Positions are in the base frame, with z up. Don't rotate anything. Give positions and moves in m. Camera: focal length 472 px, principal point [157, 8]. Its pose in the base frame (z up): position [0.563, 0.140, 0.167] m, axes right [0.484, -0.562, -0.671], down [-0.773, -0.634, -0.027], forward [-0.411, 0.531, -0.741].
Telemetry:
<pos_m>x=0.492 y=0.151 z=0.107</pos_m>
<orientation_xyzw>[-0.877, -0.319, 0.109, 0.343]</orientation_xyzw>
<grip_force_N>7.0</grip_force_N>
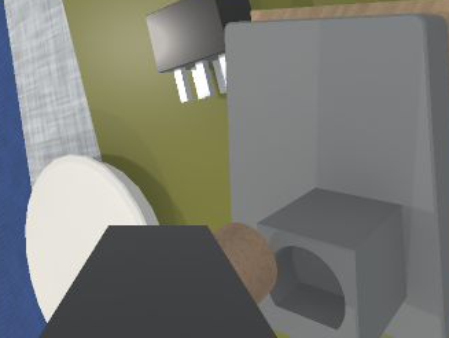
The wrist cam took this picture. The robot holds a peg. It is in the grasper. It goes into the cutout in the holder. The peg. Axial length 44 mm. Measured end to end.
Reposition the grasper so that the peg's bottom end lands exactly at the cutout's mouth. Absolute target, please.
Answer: x=0.494 y=0.140 z=0.101
